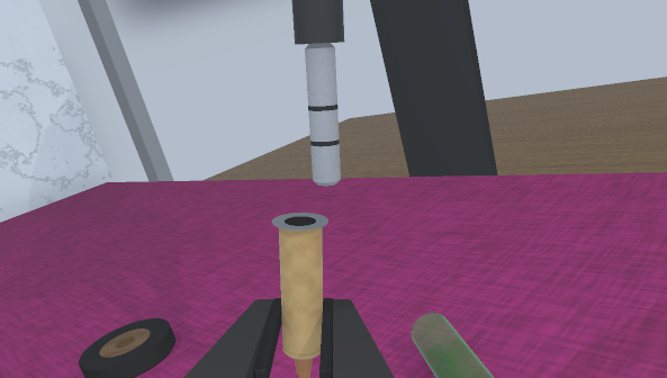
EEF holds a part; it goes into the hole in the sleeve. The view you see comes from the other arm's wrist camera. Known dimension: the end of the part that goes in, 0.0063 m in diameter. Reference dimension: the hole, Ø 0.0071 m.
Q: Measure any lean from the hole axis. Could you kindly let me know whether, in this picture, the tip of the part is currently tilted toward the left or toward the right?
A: The tip is tilted toward the right.

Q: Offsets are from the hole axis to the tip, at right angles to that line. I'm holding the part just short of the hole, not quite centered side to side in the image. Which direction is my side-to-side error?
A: Rightward.

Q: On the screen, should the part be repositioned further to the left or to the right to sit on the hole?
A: It should be repositioned further to the left.

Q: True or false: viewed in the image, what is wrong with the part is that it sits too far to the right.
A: True

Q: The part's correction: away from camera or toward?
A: Toward the camera.

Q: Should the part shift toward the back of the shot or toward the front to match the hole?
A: Toward the front

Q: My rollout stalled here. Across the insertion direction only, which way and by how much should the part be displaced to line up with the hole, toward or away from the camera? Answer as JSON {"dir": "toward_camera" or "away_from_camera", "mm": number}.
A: {"dir": "toward_camera", "mm": 5}
